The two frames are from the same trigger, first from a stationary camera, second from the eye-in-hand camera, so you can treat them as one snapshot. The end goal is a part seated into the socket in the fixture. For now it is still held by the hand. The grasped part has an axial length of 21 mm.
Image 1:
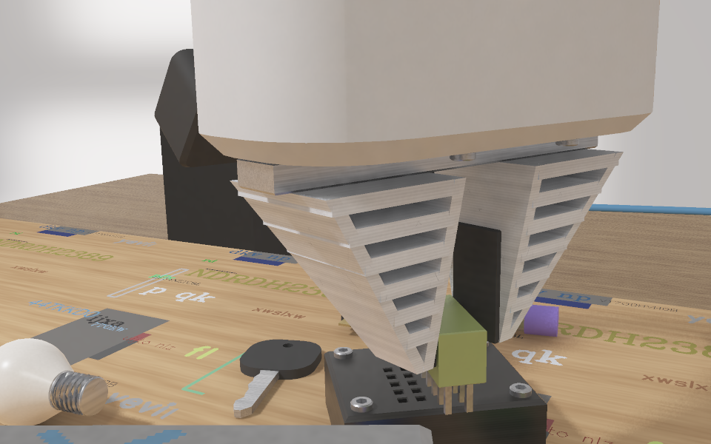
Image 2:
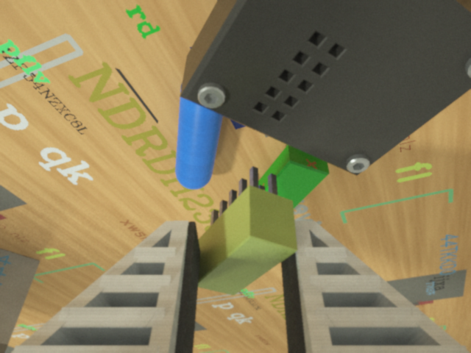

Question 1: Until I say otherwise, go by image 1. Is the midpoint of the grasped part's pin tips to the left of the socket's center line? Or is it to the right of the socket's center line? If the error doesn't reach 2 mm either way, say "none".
Right

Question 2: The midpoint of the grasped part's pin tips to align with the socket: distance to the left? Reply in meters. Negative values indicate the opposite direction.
0.011

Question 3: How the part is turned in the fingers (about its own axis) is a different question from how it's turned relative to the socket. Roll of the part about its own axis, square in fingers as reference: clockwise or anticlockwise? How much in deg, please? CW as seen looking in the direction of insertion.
Clockwise, 30°

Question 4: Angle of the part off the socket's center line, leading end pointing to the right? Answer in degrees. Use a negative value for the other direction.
0

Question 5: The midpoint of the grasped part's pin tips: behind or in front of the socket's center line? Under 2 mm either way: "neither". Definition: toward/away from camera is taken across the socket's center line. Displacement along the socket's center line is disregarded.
In front

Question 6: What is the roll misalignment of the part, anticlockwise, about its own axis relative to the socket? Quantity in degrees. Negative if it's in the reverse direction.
1
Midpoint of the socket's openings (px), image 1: (404, 383)
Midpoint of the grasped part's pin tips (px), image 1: (445, 392)
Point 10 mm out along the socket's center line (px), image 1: (404, 350)
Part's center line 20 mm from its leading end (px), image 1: (445, 315)
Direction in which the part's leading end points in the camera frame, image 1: [0.02, 0.98, 0.22]
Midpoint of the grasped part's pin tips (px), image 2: (241, 194)
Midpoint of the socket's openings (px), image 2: (295, 81)
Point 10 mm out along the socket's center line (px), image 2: (300, 112)
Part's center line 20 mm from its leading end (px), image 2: (241, 267)
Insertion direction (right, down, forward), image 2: [0.00, -0.76, 0.65]
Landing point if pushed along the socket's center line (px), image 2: (241, 163)
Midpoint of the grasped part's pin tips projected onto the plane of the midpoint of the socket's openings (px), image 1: (444, 431)

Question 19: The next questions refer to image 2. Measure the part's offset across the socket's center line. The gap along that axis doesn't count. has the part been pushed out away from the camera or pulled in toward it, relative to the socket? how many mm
pushed out away from the camera, 26 mm

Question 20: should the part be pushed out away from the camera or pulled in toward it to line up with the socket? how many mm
pulled in toward the camera, 26 mm

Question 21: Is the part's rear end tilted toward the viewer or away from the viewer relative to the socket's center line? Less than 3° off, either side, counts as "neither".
neither

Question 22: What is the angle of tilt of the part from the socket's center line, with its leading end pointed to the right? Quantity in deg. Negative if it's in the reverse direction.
0
